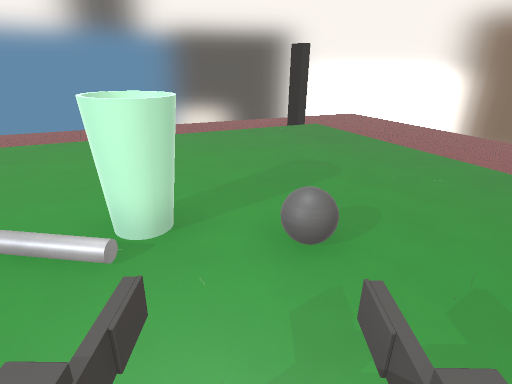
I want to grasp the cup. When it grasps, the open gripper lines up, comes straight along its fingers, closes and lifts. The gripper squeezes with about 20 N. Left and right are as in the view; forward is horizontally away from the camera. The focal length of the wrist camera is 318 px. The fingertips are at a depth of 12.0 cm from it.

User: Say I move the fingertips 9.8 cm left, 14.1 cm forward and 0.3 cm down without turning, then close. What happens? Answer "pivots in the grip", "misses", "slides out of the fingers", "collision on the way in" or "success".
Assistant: slides out of the fingers

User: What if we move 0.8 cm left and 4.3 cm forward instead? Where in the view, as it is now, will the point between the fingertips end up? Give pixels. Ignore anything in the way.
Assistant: [237, 239]

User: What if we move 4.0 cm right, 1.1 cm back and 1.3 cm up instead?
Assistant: [373, 288]

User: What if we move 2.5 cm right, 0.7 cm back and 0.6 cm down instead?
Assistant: [320, 324]

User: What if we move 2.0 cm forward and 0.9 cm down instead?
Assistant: [253, 283]

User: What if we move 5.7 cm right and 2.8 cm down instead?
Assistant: [389, 354]

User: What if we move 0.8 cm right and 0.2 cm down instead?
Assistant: [273, 302]

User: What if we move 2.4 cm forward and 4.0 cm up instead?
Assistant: [254, 176]

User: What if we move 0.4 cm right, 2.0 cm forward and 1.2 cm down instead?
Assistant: [260, 288]
